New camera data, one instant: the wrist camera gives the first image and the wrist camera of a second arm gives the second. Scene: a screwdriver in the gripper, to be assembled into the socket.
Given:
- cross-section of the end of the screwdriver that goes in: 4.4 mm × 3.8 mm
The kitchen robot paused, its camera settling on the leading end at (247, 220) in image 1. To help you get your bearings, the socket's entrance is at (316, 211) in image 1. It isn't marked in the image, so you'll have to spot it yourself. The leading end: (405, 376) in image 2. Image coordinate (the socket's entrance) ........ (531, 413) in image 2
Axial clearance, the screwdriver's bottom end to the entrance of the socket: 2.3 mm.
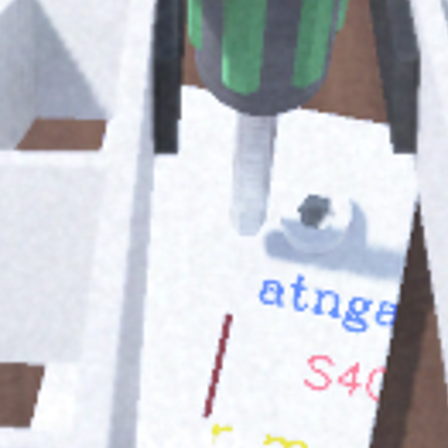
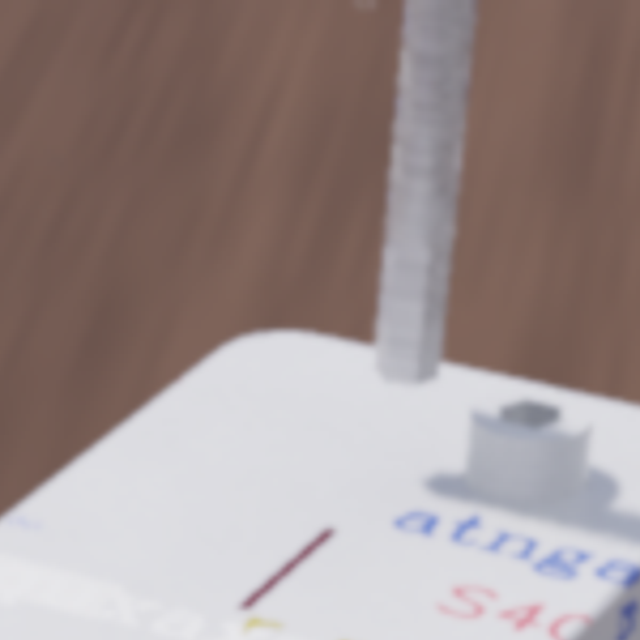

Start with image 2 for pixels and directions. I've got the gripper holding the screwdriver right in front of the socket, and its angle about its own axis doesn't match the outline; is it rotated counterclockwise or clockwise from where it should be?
It's rotated 12° counterclockwise from where it should be.
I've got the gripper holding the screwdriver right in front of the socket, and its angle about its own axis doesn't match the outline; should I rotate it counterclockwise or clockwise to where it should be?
Rotate it 12° clockwise.
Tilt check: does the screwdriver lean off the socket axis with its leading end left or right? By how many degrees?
1° left
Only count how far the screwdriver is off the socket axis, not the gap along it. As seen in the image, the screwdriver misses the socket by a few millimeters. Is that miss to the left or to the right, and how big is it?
To the left, 8.5 mm
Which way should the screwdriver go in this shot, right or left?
It should go right.
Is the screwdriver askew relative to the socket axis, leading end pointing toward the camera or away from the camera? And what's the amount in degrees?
2° toward
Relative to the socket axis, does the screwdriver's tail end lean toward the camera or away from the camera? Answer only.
Away
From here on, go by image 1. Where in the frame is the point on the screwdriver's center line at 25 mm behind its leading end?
(253, 152)
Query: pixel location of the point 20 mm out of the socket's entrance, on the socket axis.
(324, 165)
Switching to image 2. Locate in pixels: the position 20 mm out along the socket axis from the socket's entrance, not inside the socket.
(556, 129)
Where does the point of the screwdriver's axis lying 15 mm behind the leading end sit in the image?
(426, 161)
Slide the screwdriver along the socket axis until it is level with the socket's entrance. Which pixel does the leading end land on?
(403, 407)
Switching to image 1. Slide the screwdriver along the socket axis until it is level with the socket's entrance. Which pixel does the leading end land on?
(247, 225)
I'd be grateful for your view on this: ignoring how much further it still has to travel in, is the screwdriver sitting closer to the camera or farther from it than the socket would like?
closer
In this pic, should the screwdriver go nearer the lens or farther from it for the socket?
Farther
